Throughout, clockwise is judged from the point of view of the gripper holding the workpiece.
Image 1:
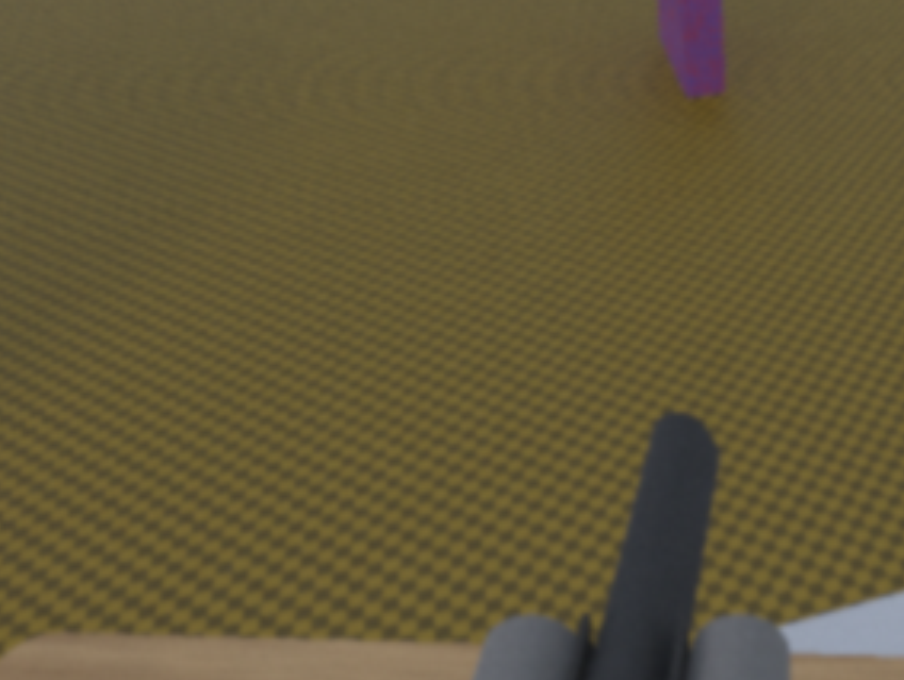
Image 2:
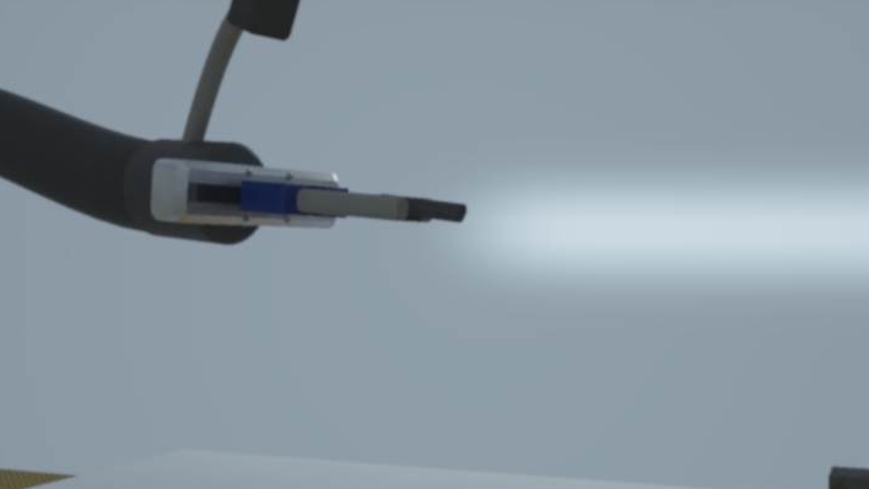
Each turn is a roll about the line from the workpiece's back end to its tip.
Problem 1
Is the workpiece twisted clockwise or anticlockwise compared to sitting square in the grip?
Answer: Anticlockwise

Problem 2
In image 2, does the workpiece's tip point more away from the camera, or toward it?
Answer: Toward
